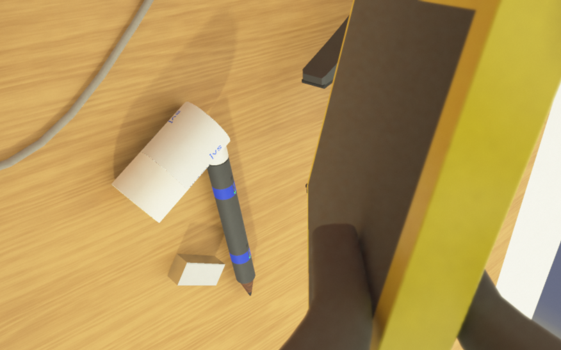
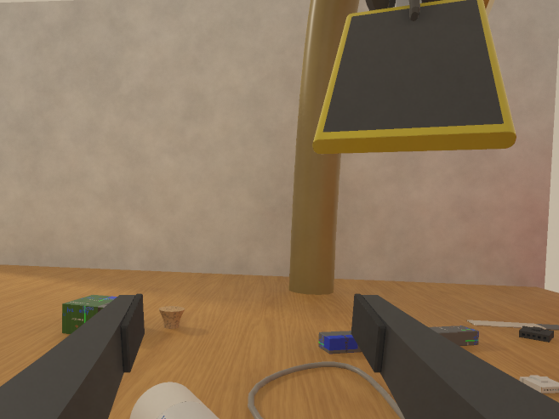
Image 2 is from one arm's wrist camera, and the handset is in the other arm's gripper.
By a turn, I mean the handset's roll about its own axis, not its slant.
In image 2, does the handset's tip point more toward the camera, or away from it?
toward
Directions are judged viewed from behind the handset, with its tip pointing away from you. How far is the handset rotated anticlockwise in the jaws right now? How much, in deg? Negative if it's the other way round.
-12
